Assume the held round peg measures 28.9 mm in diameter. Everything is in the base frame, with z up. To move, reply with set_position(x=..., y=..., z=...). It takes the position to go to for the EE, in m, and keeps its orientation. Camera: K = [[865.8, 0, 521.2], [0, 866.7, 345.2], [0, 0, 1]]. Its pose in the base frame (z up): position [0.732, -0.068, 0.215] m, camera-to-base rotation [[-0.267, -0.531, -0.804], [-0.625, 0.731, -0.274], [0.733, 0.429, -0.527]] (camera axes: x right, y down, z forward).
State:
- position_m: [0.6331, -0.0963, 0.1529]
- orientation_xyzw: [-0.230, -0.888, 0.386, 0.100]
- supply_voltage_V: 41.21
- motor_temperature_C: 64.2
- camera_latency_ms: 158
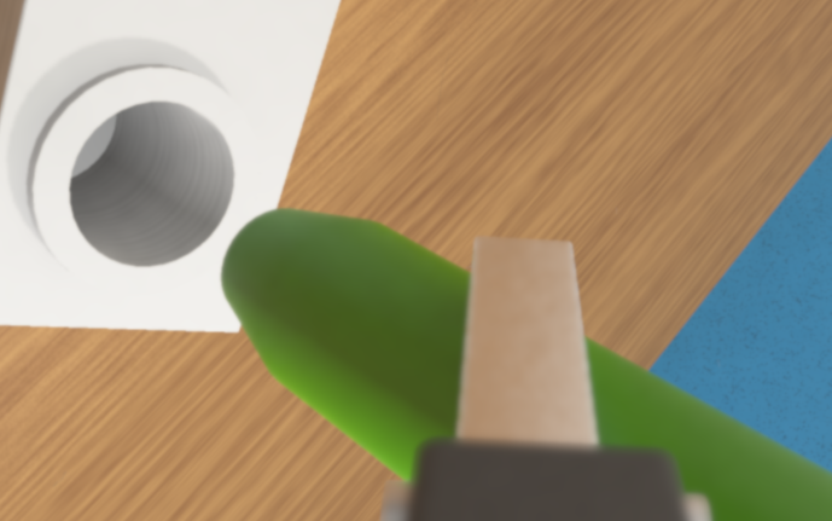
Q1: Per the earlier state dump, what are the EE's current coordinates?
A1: [0.6331, -0.0963, 0.1529]
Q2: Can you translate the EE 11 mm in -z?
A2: set_position(x=0.6331, y=-0.0963, z=0.1419)
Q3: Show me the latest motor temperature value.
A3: 64.2 C
